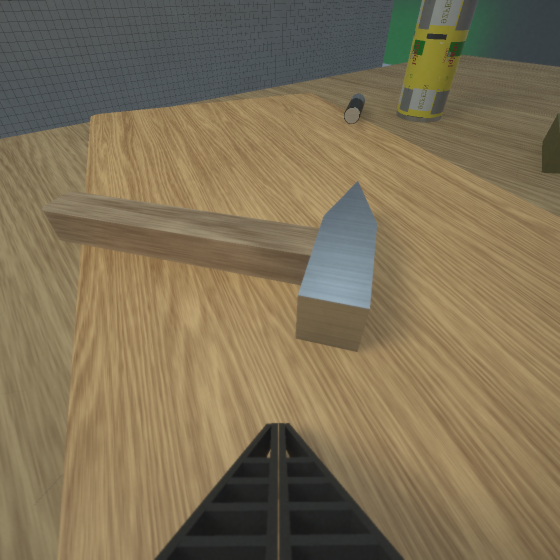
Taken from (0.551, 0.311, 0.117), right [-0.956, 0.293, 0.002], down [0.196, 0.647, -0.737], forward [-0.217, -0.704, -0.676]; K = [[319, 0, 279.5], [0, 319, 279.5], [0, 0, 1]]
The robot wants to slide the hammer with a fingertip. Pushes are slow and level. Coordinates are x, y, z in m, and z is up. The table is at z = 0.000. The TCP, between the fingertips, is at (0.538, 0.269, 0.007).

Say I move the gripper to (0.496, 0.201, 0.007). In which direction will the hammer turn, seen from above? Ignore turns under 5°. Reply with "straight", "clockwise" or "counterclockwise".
straight

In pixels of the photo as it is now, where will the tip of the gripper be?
(319, 278)

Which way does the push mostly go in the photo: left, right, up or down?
up

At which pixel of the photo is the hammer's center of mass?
(325, 258)

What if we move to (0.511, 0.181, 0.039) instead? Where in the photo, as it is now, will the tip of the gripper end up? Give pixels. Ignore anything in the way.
(280, 207)

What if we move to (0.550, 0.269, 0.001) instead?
(246, 450)

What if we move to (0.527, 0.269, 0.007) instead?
(309, 423)
